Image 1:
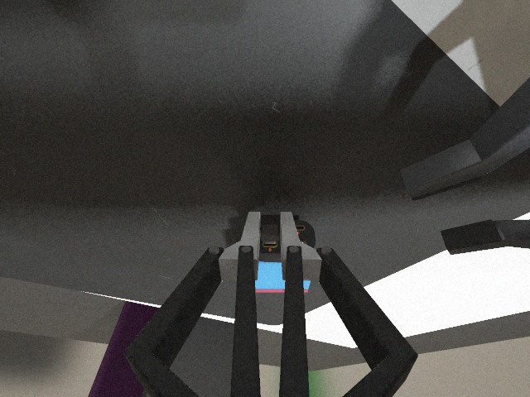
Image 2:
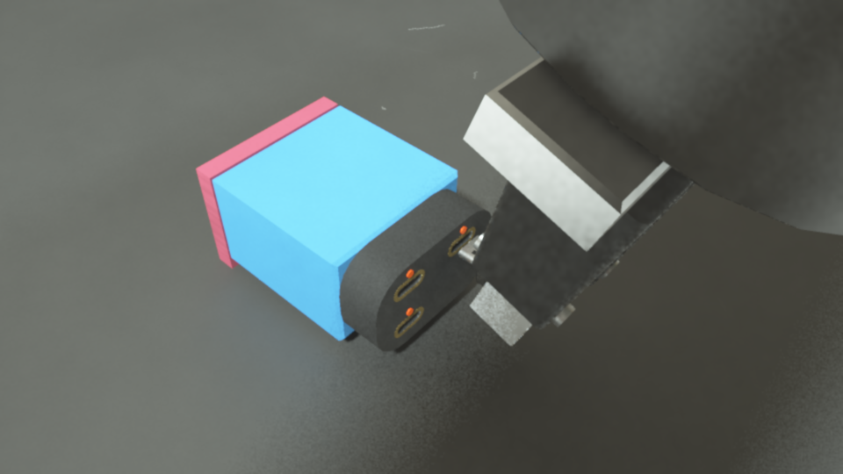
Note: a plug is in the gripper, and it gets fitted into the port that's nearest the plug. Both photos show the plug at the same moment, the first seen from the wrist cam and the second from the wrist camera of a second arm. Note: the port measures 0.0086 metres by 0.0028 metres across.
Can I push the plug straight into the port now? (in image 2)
Yes. It's lined up and straight, so guide it straight in.
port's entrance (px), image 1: (270, 244)
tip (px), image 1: (270, 242)
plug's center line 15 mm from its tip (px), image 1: (270, 229)
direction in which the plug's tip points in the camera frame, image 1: [0.01, 0.67, 0.74]
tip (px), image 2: (468, 245)
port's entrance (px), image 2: (461, 241)
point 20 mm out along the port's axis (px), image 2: (527, 281)
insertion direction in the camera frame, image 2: [-0.75, -0.47, 0.46]
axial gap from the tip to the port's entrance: 2 mm
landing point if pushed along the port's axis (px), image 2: (461, 241)
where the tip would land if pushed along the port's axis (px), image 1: (270, 244)
